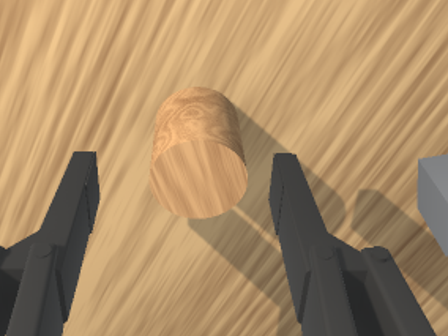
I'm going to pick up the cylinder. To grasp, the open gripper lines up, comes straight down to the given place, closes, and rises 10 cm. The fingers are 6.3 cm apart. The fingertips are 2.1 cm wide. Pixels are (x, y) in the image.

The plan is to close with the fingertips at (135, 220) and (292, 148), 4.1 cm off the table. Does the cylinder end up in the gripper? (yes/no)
no
